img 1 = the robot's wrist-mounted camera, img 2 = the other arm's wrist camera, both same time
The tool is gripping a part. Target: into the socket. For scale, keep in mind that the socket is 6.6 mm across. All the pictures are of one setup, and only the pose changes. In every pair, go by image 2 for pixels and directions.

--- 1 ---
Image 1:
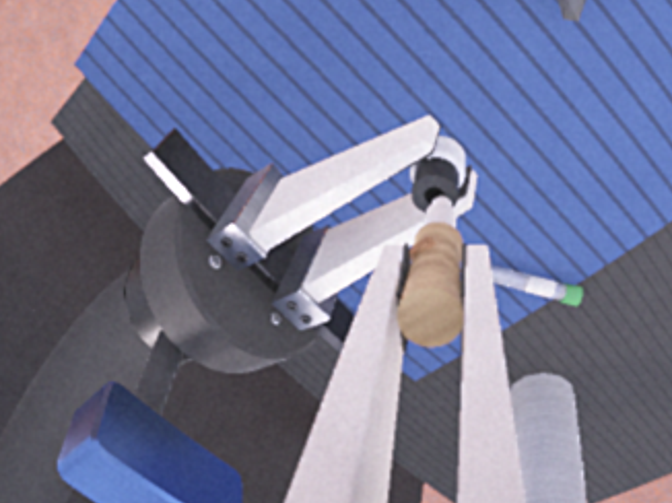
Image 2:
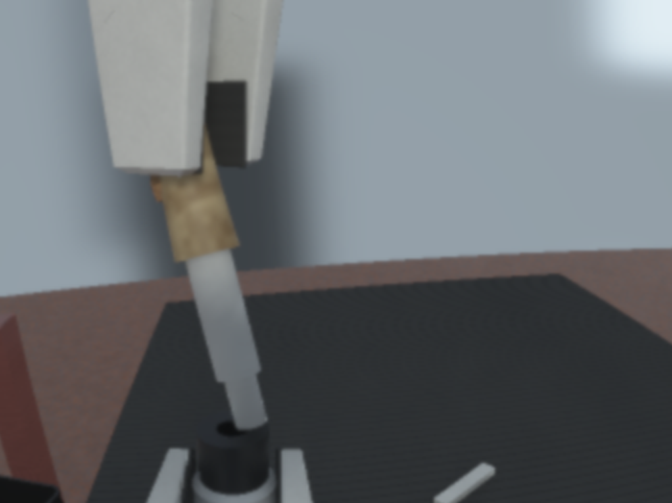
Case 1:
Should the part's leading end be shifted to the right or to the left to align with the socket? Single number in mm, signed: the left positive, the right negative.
4.0
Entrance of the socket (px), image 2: (232, 428)

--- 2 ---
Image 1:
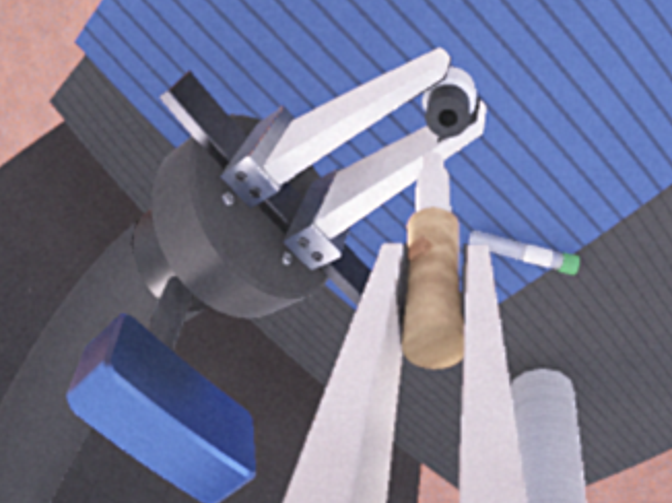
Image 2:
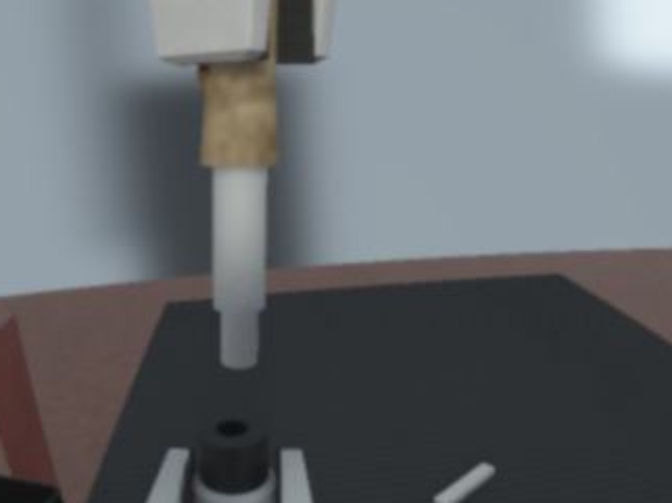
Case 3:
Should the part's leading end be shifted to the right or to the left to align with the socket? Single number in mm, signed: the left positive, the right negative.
1.8
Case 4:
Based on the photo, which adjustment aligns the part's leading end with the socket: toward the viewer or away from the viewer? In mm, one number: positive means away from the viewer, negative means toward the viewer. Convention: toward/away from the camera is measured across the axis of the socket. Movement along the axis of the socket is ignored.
6.6
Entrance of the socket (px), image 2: (232, 428)

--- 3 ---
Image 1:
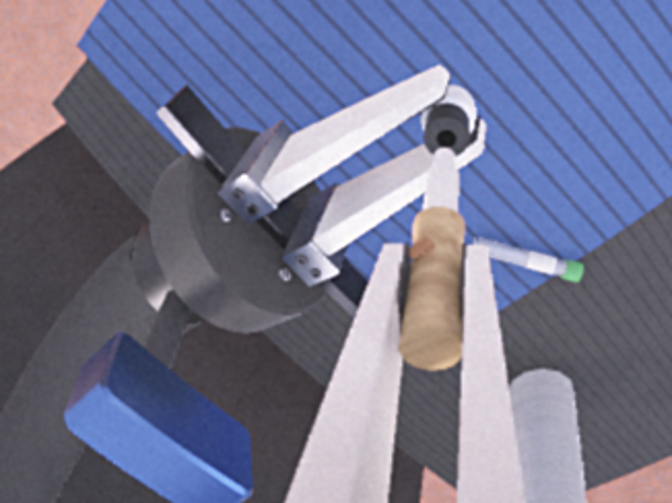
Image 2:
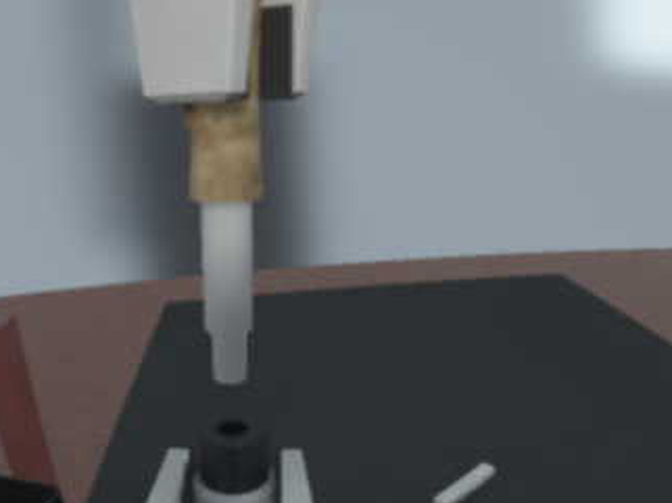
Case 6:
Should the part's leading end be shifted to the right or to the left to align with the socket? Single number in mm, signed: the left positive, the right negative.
0.0
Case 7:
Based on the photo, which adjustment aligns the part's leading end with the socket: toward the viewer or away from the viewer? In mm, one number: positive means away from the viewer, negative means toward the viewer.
0.1
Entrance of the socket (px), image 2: (232, 428)
